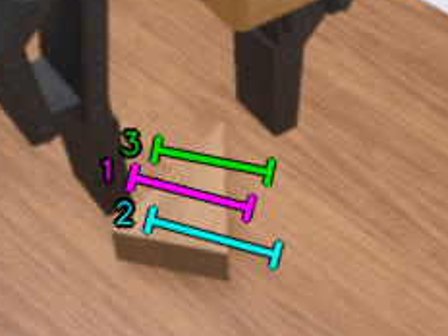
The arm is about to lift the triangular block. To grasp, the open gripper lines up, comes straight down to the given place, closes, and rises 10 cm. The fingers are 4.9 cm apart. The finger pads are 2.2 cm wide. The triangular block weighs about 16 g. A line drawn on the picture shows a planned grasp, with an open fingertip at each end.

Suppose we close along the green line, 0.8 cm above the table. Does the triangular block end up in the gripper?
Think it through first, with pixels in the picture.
Open fingertips: [156, 149] and [269, 172]
Way in: clear.
The fingers overlap it by 0.9 cm from their tips.
Width at the pads: 1.6 cm
Once gripped, the pads press on it about 20° from head-on.
Weight: about 16 g
Center of mass: [189, 213], 3.0 cm horizontally from the middle of where it's gripped
The pads can hold that.
Answer: Yes
